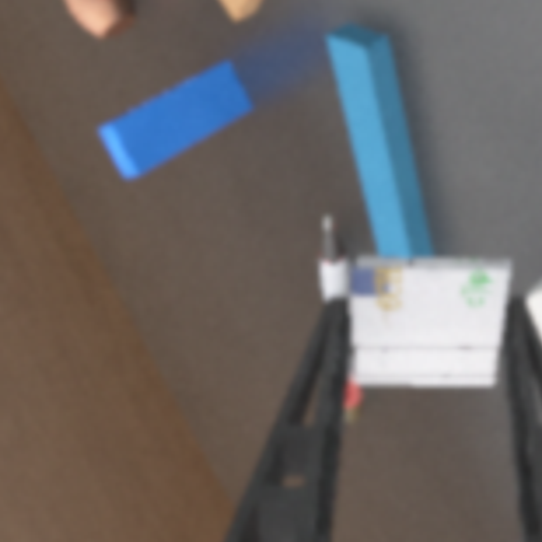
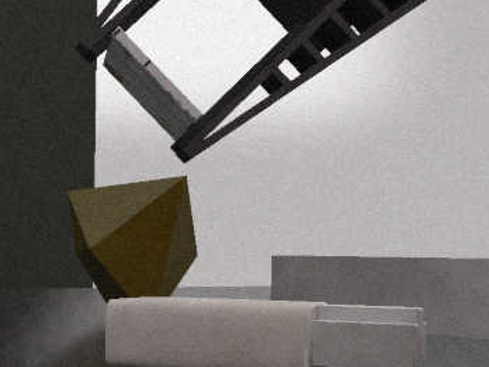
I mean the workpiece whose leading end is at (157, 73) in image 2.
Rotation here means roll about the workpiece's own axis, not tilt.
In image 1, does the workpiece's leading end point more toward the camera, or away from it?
away
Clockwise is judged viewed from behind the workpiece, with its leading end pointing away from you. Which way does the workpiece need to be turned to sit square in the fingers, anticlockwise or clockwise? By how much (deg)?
0°
